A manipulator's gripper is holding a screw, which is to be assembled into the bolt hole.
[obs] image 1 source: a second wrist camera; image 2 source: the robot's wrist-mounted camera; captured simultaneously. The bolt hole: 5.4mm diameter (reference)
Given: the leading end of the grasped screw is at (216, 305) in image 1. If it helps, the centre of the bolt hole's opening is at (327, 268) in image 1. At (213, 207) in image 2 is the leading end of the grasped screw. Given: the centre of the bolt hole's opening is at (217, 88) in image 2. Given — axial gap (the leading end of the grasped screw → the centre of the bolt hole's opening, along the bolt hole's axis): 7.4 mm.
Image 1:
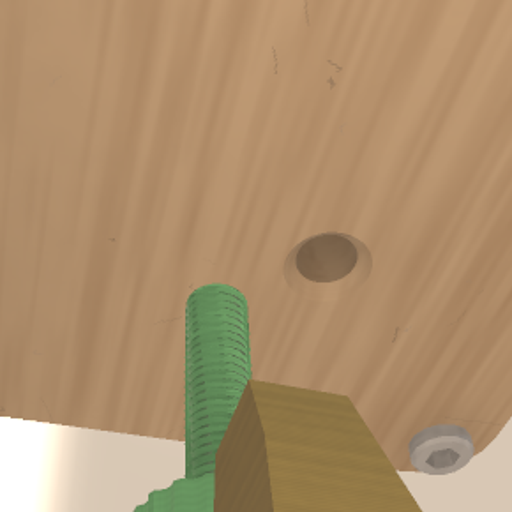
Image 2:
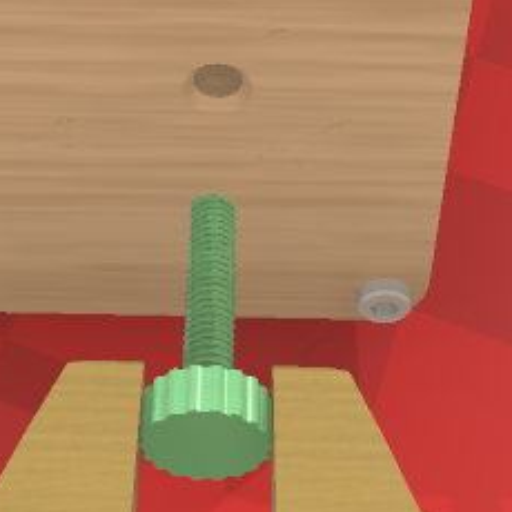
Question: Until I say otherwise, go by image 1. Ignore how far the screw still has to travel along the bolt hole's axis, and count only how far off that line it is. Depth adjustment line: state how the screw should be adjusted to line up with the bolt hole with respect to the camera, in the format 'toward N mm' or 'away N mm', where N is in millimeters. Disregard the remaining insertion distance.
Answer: away 3.8 mm
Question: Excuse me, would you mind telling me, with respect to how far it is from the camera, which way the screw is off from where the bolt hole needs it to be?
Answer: Too near the camera
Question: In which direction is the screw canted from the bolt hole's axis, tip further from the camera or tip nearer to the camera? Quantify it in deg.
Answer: 0°
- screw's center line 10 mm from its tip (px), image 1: (219, 401)
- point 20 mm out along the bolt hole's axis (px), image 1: (353, 449)
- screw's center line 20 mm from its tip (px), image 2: (207, 392)
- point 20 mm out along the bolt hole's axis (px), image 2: (211, 253)
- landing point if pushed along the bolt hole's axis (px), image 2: (215, 150)
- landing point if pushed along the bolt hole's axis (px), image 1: (214, 244)
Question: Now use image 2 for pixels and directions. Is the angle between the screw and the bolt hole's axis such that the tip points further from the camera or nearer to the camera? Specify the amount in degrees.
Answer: 0°
